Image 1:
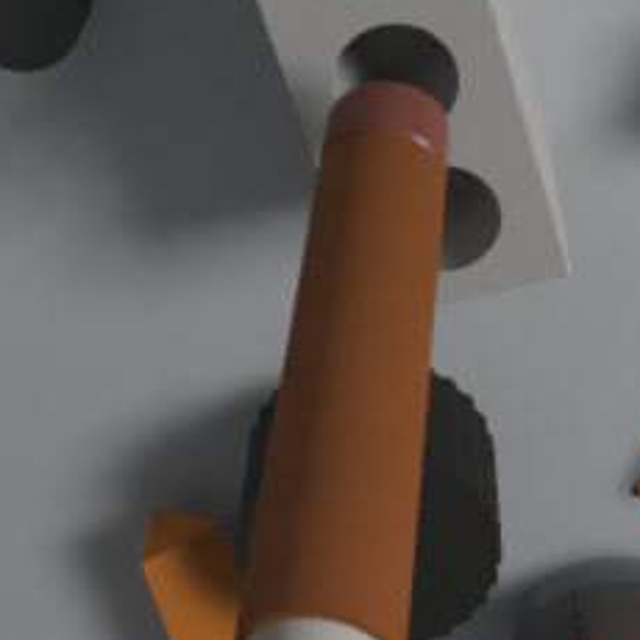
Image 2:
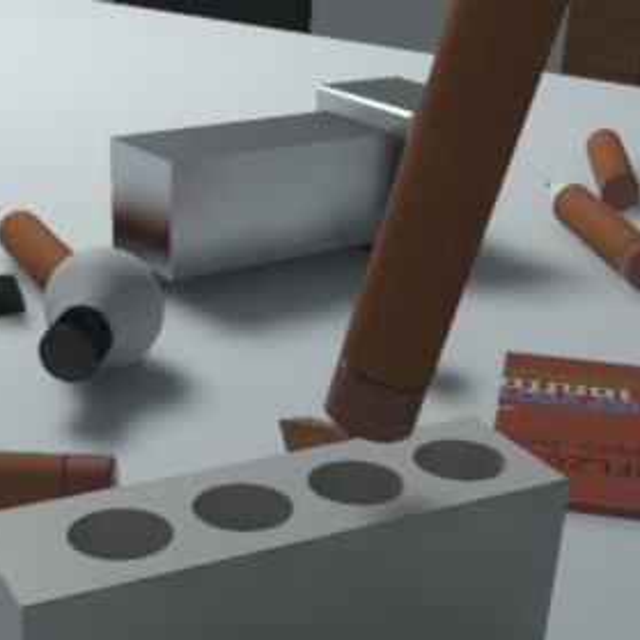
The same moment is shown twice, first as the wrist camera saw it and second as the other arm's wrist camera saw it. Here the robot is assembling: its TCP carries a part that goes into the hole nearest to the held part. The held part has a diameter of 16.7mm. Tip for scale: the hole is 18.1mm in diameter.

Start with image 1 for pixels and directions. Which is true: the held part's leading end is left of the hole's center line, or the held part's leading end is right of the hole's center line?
left
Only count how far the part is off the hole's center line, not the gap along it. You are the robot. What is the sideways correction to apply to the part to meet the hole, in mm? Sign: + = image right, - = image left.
+0.8 mm
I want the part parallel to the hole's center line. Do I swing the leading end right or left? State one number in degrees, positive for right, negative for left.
-4
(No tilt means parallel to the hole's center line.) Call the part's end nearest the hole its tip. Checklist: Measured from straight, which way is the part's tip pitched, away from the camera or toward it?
The tip is pitched 13° toward the camera.
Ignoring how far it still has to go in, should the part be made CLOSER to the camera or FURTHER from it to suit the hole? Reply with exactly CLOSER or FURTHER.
CLOSER
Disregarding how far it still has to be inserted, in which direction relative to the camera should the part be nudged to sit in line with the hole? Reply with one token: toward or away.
toward
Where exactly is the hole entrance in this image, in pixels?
x=395, y=82
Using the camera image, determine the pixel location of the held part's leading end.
x=388, y=126
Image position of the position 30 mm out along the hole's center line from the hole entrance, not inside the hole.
x=393, y=180
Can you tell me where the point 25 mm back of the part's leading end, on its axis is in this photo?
x=371, y=251
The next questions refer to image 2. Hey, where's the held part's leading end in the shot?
x=366, y=422
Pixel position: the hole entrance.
x=355, y=482
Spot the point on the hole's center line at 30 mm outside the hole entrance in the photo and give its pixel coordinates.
x=367, y=327
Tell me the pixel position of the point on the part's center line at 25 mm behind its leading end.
x=410, y=293
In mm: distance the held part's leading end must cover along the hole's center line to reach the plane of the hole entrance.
12.4 mm
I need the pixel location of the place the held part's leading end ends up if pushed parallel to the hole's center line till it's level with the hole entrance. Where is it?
x=362, y=484
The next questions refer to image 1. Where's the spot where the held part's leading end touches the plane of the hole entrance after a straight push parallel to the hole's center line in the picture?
x=389, y=88
